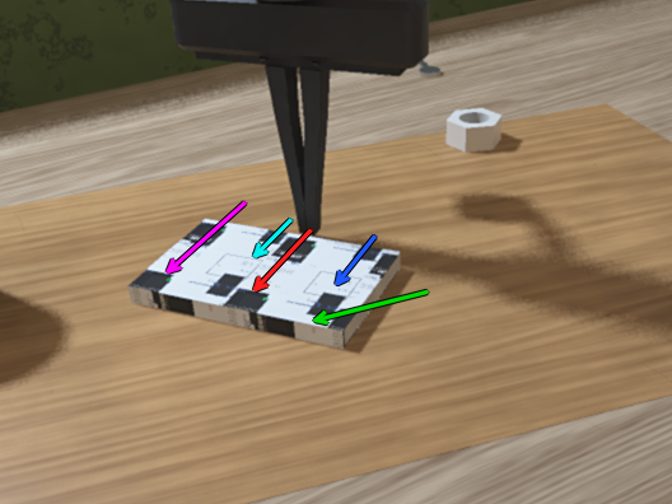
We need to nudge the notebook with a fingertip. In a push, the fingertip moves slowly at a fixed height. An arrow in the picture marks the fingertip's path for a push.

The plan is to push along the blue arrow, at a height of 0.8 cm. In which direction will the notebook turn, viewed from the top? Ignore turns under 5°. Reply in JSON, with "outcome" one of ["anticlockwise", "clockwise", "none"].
{"outcome": "clockwise"}
